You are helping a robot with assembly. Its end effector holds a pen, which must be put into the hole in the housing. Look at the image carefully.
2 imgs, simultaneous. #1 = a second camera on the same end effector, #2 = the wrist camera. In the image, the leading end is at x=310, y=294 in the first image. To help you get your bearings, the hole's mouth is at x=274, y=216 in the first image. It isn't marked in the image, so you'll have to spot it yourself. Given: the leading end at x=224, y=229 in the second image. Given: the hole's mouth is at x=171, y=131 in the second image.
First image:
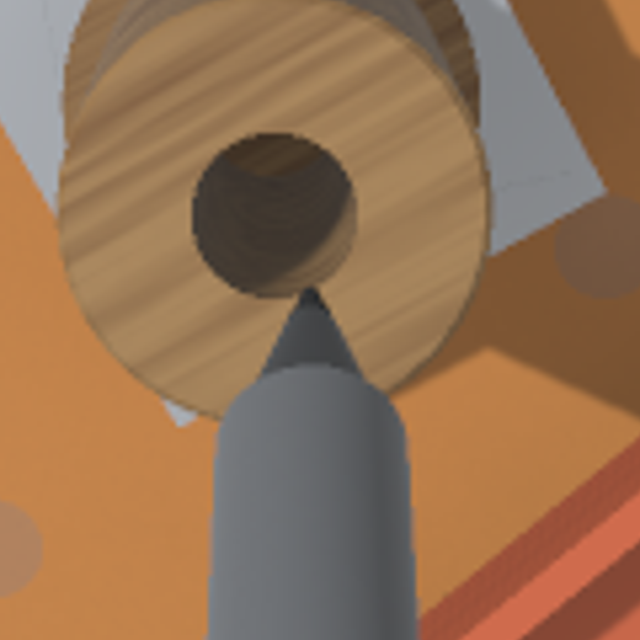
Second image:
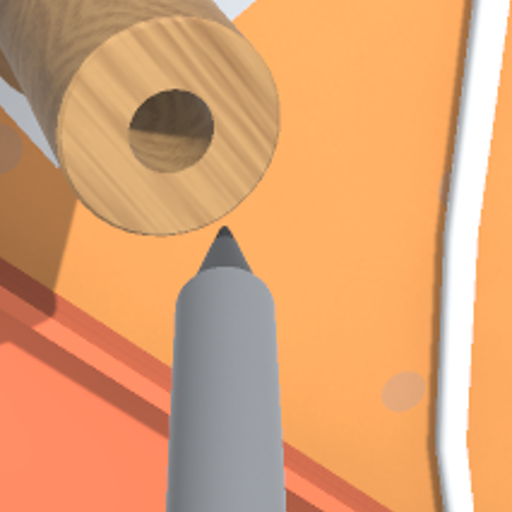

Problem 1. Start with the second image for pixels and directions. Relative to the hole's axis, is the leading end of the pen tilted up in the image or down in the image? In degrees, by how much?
up, 1°
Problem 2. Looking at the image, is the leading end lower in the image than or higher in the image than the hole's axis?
lower
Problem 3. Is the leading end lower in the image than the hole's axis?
yes
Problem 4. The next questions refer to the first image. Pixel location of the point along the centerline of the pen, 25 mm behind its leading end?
x=313, y=613
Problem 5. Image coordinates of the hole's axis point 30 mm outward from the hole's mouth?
x=278, y=347
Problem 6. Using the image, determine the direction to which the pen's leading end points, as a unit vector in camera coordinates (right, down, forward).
[0.01, -0.57, 0.82]
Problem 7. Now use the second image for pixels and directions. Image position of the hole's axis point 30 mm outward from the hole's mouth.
x=270, y=279
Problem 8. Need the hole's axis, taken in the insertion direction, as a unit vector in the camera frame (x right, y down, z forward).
[-0.26, -0.53, 0.81]
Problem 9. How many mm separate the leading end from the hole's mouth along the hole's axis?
17.9 mm
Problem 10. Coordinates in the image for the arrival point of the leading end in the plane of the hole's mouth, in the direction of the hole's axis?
x=170, y=147
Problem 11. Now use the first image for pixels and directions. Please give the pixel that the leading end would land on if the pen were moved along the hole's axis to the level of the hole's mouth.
x=304, y=222
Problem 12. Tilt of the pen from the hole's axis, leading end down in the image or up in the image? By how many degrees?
up, 16°
